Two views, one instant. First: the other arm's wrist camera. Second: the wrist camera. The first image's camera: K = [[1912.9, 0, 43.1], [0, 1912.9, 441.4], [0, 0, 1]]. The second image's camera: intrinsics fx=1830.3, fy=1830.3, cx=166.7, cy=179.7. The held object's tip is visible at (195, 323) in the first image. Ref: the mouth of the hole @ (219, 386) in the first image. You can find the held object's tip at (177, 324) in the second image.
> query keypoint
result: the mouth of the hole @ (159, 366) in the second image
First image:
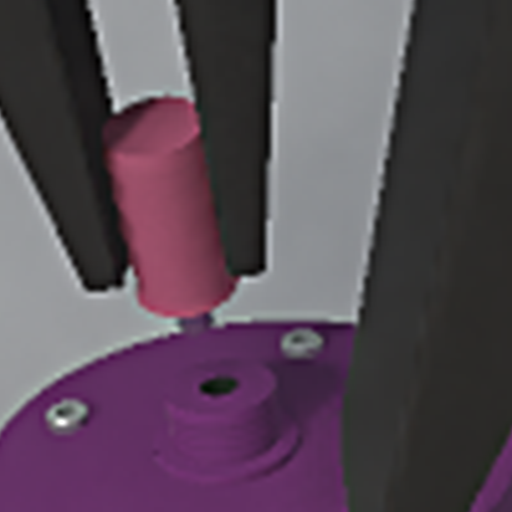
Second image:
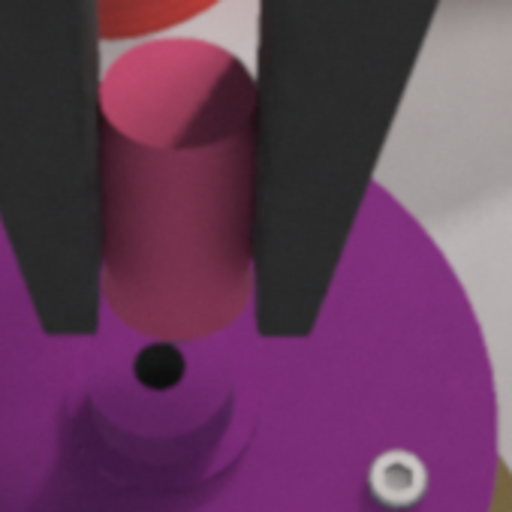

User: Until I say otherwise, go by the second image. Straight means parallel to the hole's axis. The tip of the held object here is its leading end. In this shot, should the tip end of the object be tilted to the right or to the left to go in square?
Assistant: It should be tilted to the right.

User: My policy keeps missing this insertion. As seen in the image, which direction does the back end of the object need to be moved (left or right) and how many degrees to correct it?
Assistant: Left, 4 degrees

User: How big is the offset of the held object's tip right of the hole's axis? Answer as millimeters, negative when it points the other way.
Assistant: 1.8

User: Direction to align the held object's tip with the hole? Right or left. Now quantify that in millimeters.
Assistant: Left, 1.8 mm

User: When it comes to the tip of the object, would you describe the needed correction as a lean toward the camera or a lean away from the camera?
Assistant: Away

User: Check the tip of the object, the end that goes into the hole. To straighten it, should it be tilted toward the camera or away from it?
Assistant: Away from it
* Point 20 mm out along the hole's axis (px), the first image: (200, 221)
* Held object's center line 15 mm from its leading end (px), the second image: (177, 198)
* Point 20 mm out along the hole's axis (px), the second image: (146, 256)
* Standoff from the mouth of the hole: 8.0 mm
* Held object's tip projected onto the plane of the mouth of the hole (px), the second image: (181, 365)
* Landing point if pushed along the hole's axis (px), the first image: (203, 387)

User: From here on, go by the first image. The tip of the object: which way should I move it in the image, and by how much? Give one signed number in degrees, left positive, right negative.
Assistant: 4°

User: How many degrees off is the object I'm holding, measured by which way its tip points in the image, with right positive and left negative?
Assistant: 4°

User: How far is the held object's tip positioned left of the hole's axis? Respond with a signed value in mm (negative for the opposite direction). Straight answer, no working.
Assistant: 1.8

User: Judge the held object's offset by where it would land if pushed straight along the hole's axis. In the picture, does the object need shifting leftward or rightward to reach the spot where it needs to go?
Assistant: It needs shifting rightward.
